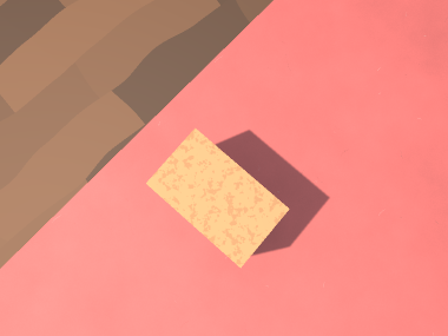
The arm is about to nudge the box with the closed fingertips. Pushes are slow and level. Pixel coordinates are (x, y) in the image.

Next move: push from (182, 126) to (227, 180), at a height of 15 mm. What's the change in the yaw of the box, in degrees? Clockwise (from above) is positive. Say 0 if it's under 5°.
30
